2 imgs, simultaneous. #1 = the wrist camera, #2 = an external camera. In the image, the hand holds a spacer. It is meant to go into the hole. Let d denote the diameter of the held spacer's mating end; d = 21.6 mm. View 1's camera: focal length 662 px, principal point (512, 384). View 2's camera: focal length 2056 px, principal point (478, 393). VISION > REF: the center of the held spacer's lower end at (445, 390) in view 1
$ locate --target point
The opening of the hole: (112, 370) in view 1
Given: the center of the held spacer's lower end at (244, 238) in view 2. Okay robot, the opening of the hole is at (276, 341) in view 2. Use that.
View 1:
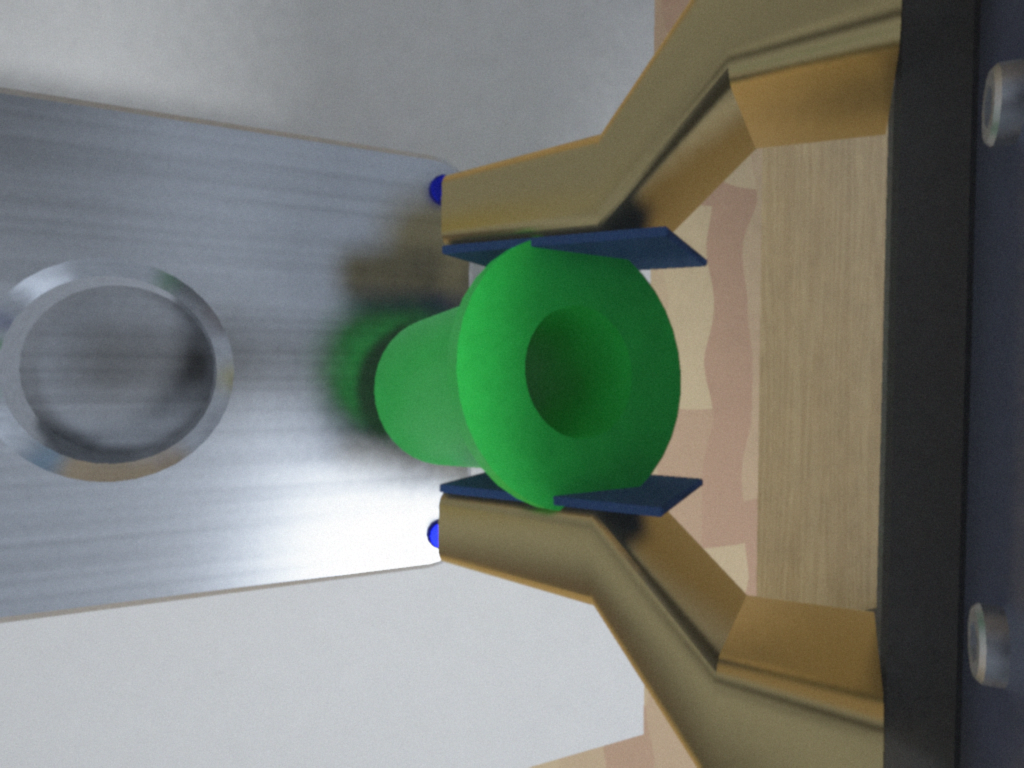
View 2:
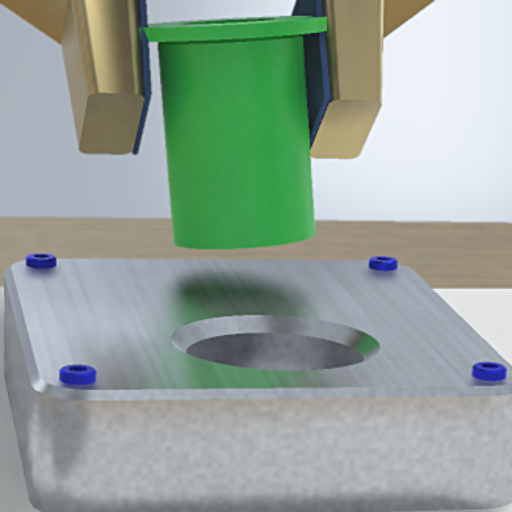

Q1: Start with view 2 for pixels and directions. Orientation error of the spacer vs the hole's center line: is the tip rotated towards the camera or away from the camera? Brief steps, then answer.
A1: If it were straight, the spacer would be seen about 78° from end-on
It's seen about 82° from end-on
Its rear end leans 82 - 78 = 4° away from the camera, so its tip points towards the camera
=> towards

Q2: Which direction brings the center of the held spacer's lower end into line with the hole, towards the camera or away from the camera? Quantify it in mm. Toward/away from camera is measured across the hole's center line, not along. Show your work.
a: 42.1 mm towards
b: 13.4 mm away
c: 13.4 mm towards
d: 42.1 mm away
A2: Tip at (244, 238), hole at (276, 341)
Gap along the axis ≈ 4.6 mm
Pushed straight in, it lands at (243, 268)
Its miss has a component of 71.6 px away from the camera
Scale that way ≈ 1.7 px/mm
Offset = 71.6 / 1.7 = 42.1 mm
=> a

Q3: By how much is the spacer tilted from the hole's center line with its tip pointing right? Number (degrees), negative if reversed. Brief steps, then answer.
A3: Tip at (244, 238)
30 mm back along its center line: (230, 39)
If it were straight, that would be at (252, 40)
The difference has a component of 22.7 px left
At about 6.77 px/mm, that's 22.7 / 6.77 = 3.4 mm
Its rear end leans asin(3.4 / 30) = 7° that way, so its tip points right
=> +7

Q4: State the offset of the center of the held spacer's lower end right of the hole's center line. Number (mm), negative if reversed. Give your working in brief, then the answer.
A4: Tip at (244, 238), hole at (276, 341)
Gap along the axis ≈ 4.6 mm
Pushed straight in, it lands at (243, 268)
Its miss has a component of 35.4 px left
Scale that way ≈ 7.01 px/mm
Offset = 35.4 / 7.01 = 5.0 mm
=> -5.0
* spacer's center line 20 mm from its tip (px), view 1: (517, 380)
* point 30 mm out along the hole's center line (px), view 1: (76, 373)
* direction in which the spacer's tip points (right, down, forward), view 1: [-0.52, 0.07, 0.85]
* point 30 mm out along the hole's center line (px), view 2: (286, 118)
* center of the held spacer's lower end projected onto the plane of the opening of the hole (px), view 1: (434, 389)
